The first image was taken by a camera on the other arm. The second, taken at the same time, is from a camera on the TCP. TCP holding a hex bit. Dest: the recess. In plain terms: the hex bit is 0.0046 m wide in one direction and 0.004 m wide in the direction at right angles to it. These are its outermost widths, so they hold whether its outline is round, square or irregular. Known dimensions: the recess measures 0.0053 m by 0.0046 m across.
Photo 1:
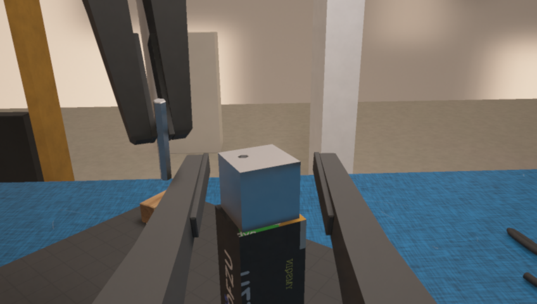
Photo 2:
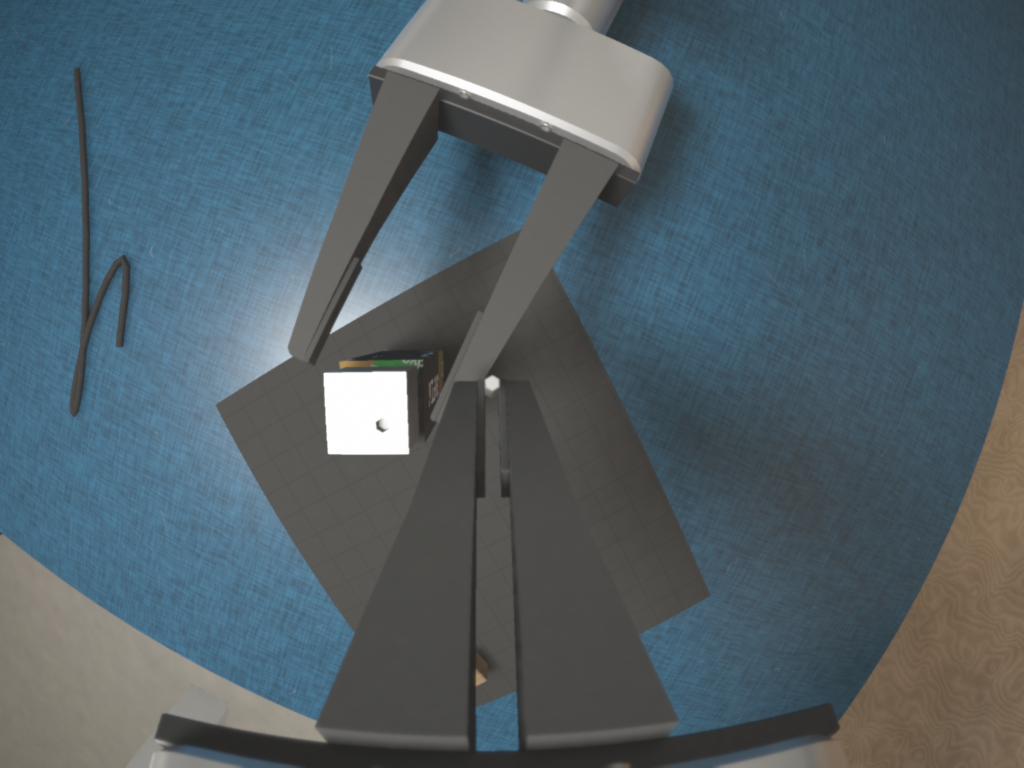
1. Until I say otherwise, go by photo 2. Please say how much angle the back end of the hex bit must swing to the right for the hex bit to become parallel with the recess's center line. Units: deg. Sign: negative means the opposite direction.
-1
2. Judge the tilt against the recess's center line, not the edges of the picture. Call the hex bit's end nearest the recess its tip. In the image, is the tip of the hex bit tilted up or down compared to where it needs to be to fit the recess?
down
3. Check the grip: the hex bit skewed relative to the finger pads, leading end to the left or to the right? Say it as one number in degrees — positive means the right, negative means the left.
-1
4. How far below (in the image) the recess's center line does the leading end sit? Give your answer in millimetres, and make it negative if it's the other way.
-12.0
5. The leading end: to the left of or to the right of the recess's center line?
Right
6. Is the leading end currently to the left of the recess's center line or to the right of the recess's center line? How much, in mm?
37.8 mm right
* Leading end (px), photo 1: (166, 178)
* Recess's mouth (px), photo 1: (243, 156)
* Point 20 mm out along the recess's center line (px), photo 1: (241, 114)
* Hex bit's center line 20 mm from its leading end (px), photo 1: (162, 133)
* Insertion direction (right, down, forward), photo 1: [0.01, 0.94, 0.33]
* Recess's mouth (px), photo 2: (382, 425)
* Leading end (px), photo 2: (490, 391)
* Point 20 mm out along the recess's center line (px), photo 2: (369, 437)
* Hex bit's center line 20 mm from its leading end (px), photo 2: (491, 386)
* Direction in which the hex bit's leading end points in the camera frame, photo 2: [-0.03, 0.08, 1.00]
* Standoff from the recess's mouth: 0.5 mm
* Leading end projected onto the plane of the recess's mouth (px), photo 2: (490, 391)
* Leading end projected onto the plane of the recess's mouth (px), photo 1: (166, 179)
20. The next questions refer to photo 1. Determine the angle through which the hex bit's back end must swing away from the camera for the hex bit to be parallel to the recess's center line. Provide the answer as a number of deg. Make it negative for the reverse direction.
11
